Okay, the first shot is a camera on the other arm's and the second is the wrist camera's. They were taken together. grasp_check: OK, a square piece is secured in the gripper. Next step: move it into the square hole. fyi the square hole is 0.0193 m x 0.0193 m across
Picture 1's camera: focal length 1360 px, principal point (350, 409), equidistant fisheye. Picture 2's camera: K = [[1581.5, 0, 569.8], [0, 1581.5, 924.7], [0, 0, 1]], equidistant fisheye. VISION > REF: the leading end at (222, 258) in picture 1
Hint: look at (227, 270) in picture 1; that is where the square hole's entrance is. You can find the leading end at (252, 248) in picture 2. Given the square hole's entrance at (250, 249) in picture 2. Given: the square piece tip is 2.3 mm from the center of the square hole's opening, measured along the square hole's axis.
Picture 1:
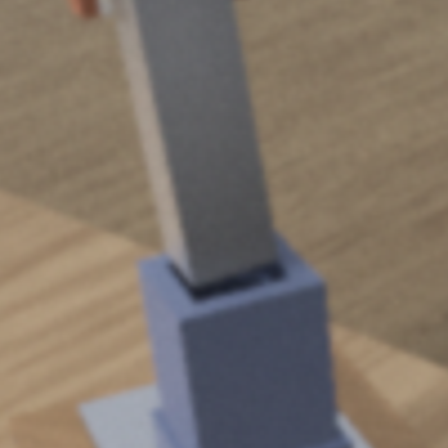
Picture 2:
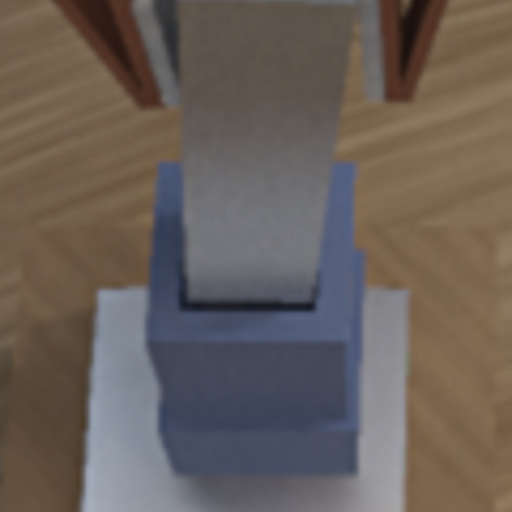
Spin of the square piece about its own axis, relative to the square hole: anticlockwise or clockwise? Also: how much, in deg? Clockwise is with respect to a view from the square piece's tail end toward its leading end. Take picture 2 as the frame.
0 deg

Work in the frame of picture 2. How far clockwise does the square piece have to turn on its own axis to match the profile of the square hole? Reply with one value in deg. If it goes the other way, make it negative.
0

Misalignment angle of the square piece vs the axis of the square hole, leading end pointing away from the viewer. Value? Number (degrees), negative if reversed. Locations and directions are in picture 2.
0

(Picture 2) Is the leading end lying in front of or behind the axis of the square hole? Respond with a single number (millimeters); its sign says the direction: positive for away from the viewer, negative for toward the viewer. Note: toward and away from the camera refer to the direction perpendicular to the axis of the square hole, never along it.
-1.0

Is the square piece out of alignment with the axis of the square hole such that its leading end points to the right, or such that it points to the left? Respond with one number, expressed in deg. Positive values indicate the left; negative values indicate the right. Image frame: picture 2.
+4
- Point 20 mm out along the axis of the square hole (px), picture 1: (215, 174)
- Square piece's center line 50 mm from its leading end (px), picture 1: (173, 10)
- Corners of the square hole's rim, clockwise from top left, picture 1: (165, 263), (258, 240), (293, 278), (195, 303)
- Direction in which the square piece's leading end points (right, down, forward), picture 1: [0.13, 0.81, 0.57]
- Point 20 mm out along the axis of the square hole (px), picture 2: (243, 187)
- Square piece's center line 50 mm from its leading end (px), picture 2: (264, 64)
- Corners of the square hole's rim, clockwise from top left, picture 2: (187, 190), (322, 190), (316, 311), (178, 311)
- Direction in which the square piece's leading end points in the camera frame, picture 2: [-0.21, 0.02, 0.98]
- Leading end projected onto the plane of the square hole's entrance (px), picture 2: (253, 255)
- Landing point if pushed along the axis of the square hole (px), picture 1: (224, 269)

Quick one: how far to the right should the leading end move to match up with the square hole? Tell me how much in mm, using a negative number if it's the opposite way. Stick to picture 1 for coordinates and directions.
+0.7
